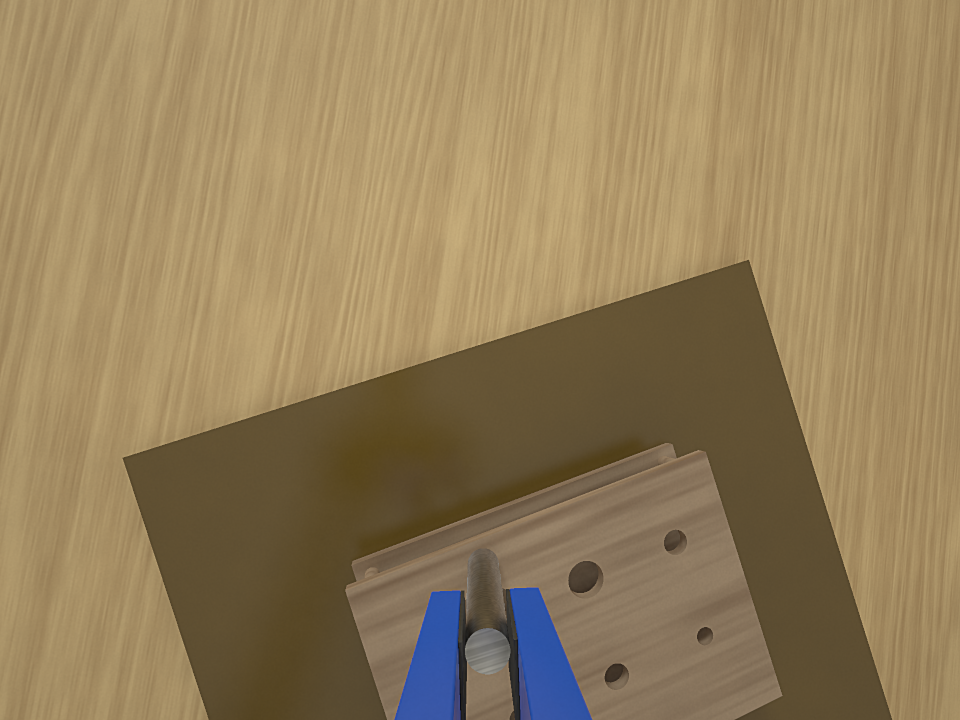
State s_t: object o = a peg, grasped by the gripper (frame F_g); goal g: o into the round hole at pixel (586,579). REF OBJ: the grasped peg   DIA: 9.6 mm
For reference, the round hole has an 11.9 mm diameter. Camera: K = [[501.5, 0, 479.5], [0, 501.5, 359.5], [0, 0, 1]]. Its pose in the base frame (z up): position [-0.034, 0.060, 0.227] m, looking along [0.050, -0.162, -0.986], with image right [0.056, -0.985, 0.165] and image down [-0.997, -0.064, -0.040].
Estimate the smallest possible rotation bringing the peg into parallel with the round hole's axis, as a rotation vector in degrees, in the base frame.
[9, 1, 0]
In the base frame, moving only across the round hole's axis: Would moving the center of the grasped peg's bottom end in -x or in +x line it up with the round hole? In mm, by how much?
-x, 5 mm
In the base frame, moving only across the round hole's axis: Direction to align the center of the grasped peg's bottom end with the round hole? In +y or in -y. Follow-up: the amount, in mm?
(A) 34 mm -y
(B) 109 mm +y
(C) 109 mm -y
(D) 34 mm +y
A
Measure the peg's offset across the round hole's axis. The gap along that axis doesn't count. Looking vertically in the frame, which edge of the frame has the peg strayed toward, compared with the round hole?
The top edge
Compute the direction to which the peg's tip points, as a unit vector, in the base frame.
[0.02, -0.15, -0.99]
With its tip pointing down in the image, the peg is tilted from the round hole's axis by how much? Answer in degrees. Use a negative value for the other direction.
0
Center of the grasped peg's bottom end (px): (483, 563)
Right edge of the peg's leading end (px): (498, 563)
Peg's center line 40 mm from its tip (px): (486, 629)
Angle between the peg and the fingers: 0°
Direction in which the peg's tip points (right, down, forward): [-0.01, 0.03, 1.00]
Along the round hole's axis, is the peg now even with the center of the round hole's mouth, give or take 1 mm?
Yes
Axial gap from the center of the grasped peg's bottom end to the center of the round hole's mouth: 1 mm
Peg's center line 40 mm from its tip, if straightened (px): (512, 626)
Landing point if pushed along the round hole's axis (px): (482, 562)
